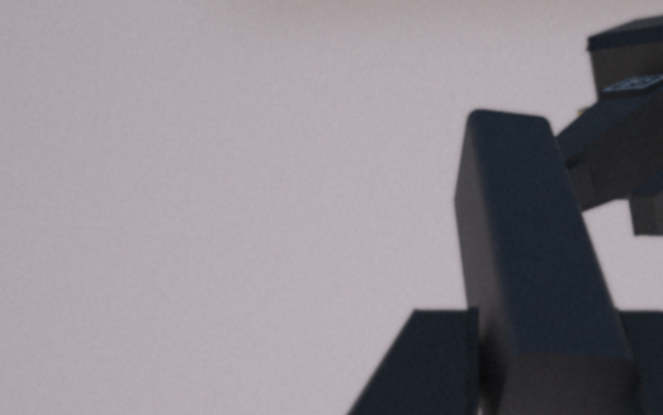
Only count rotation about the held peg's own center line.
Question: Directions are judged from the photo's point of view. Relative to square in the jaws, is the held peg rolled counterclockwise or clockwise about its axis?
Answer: clockwise
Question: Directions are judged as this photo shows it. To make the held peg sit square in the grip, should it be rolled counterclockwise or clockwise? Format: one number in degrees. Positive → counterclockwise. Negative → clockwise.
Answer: 8.6
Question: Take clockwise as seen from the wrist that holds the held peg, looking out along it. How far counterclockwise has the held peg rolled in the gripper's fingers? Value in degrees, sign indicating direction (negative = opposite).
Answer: -8.6
